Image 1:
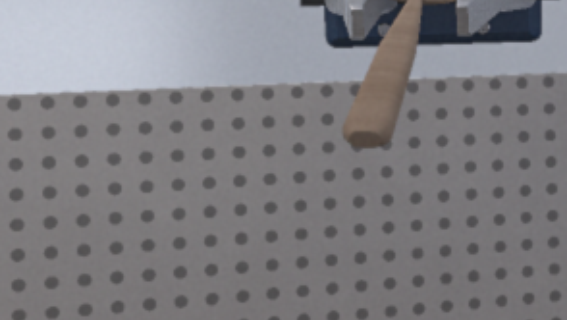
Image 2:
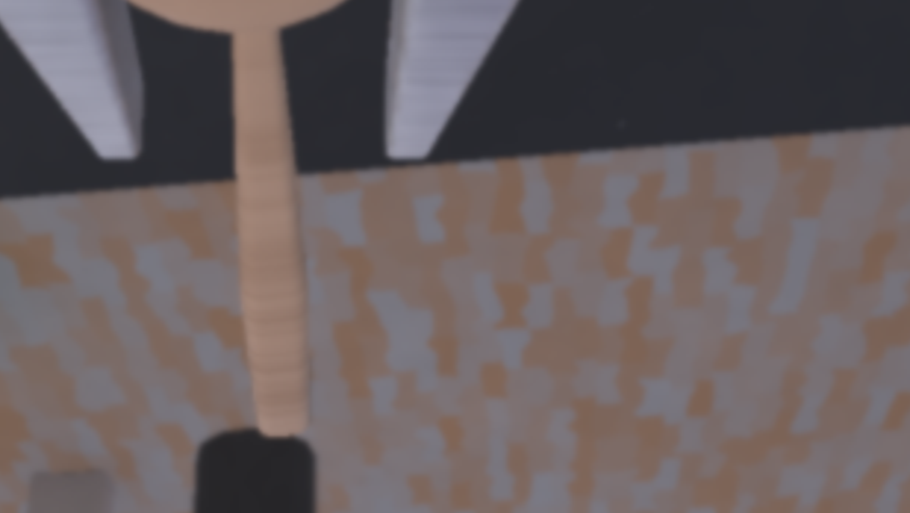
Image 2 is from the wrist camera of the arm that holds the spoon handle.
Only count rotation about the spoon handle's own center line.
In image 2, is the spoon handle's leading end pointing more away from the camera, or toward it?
Away
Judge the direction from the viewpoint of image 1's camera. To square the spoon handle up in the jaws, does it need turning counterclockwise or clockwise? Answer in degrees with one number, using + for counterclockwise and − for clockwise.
6
